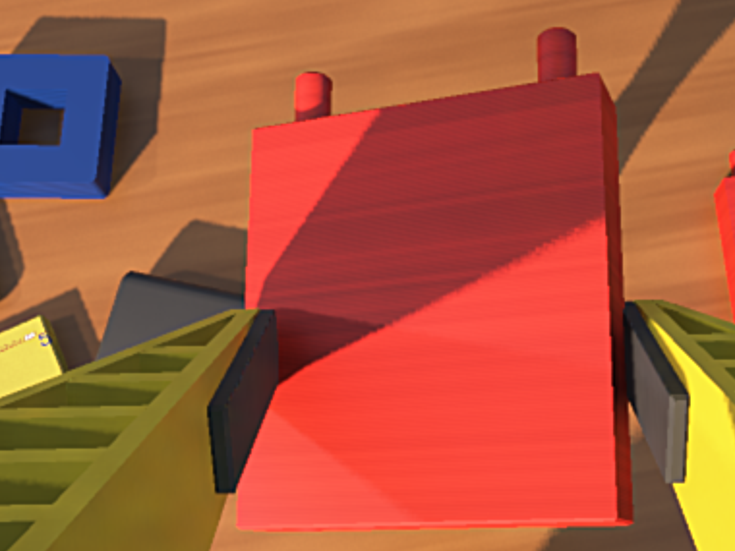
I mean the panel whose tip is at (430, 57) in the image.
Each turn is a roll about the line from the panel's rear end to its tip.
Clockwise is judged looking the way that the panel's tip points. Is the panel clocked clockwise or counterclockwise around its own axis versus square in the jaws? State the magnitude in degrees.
Counterclockwise, 20°

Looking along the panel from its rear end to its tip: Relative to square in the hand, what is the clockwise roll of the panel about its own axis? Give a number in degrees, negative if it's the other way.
-20

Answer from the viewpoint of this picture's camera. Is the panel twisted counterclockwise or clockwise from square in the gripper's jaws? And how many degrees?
Counterclockwise, 20°

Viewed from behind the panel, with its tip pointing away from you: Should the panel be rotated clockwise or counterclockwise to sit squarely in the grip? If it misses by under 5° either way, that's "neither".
Clockwise
